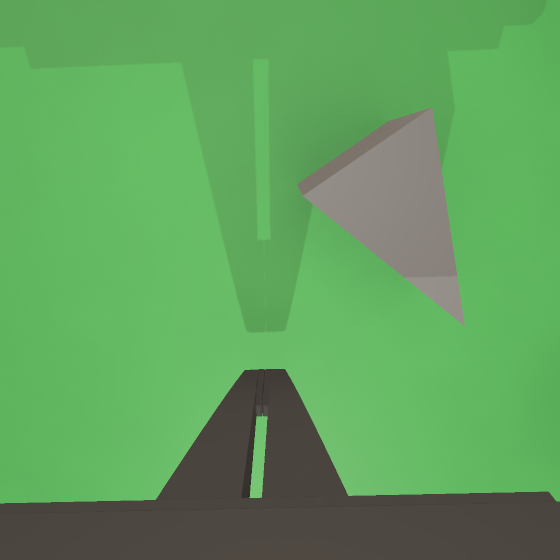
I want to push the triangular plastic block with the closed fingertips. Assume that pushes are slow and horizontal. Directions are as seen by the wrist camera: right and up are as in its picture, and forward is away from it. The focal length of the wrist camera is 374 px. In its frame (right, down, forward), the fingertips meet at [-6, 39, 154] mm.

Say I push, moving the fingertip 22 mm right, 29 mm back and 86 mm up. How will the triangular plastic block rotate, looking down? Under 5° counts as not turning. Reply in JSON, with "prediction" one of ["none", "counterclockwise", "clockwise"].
{"prediction": "clockwise"}

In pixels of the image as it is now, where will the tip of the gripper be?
[326, 138]

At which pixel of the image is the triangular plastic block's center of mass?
[382, 206]

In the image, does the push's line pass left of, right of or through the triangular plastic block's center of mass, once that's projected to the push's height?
Left of it
